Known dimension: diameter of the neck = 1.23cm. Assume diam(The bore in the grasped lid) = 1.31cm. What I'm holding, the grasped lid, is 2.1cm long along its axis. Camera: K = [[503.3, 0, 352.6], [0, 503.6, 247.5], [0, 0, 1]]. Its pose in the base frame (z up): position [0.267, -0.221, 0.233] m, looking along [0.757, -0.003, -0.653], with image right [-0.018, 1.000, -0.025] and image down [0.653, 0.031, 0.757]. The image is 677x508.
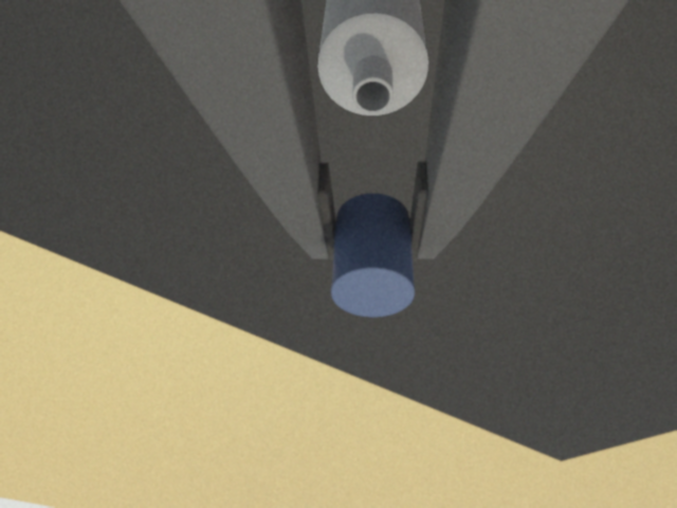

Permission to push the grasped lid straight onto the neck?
Yes. It's lined up and straight, so slide it straight on.

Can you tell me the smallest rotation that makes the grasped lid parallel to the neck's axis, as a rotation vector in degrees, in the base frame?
[0, 0, 0]

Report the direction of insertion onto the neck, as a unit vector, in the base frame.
[0.00, 0.00, -1.00]

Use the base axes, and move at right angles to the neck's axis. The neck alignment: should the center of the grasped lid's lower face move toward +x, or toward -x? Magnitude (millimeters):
-x, 0.2 mm
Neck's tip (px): [372, 96]
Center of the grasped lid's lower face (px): [372, 218]
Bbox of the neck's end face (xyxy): [352, 77, 393, 114]
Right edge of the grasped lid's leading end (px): [409, 218]
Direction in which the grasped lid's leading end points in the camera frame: [0.03, -0.76, 0.65]
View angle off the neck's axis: 32°
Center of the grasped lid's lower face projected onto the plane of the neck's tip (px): [372, 97]
